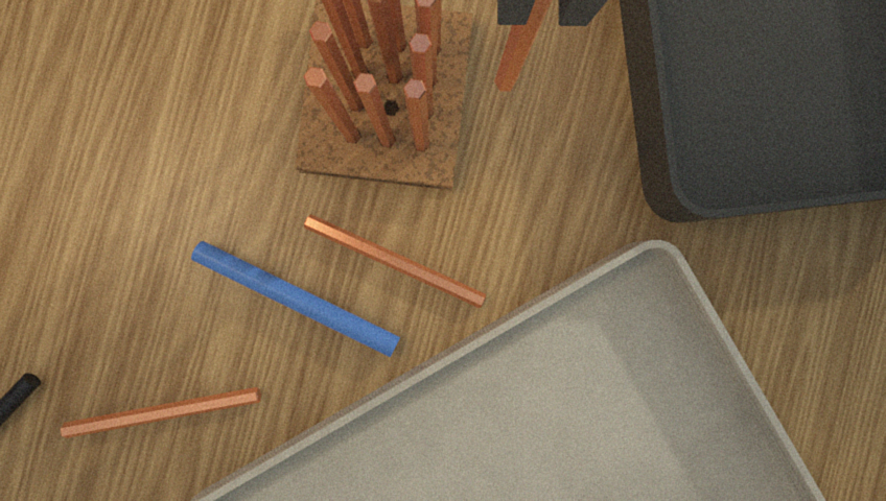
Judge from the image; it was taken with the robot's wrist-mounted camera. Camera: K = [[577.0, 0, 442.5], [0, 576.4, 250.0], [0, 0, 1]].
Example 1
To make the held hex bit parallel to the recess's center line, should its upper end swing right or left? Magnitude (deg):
0°

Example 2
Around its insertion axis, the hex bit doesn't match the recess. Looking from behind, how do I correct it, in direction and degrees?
Clockwise by 6°

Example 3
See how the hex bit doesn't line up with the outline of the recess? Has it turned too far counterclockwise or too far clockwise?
counterclockwise

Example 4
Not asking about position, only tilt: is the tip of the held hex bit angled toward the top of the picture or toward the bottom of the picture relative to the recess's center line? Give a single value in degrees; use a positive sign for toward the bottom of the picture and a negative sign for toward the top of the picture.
0

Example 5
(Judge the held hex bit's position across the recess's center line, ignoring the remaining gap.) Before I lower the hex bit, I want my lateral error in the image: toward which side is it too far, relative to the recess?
The right.

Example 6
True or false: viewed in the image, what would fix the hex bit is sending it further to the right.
False

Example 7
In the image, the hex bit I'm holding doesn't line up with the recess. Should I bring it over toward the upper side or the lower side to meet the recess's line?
upper

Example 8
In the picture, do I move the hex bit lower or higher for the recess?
Move it higher in the picture.

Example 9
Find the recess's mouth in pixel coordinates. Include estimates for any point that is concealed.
[390, 107]

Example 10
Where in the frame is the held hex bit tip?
[505, 82]

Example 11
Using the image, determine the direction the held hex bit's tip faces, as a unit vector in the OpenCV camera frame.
[-0.01, 0.02, 1.00]

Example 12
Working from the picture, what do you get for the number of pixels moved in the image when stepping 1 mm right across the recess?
2.9

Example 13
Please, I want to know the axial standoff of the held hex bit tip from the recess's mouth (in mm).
54.1

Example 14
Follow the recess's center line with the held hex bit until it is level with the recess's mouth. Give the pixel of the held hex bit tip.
[486, 131]

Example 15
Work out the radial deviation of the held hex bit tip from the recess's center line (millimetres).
33.8
